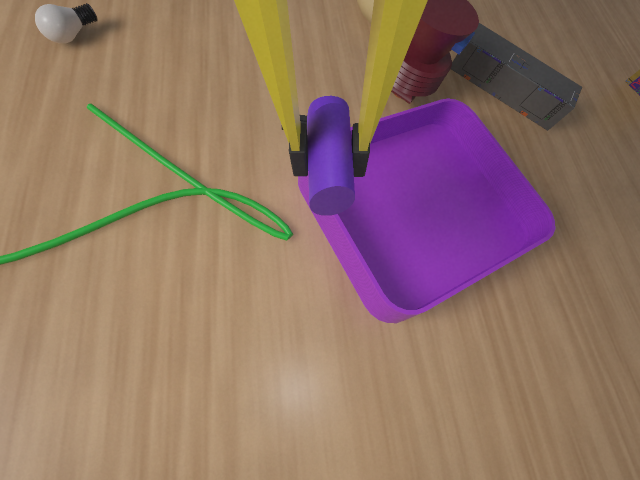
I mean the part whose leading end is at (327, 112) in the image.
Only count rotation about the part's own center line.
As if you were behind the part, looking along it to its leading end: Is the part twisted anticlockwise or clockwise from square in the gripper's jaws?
Clockwise
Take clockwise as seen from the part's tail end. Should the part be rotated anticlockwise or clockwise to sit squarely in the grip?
Anticlockwise
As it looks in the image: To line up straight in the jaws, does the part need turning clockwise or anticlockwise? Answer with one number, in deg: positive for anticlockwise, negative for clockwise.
+8.7
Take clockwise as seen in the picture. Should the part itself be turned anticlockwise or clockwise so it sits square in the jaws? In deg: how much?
8.7° anticlockwise
